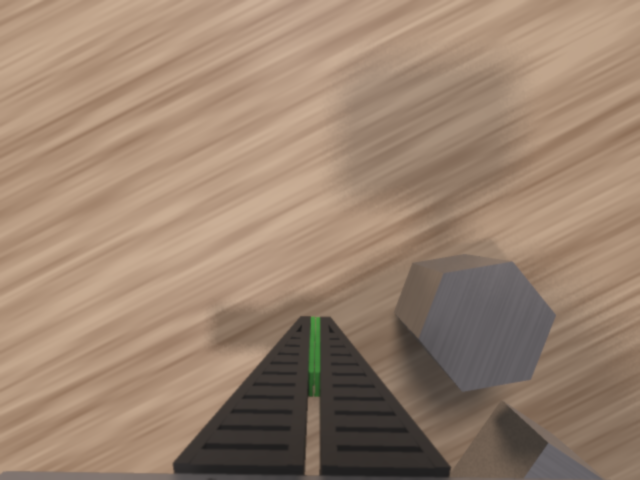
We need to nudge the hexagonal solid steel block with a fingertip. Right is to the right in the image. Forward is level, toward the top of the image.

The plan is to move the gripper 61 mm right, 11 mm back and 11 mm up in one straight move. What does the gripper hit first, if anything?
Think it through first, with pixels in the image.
Path of the gripper's tip: (315, 327) to (487, 365)
Height above the table: 13 mm to 24 mm
After 28 mm, a finger hits the hexagonal solid steel block at (431, 354).
Answer: The hexagonal solid steel block

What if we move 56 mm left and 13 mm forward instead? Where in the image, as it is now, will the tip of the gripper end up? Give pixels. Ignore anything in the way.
(168, 294)

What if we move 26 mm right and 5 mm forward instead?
(381, 314)

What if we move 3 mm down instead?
(315, 325)
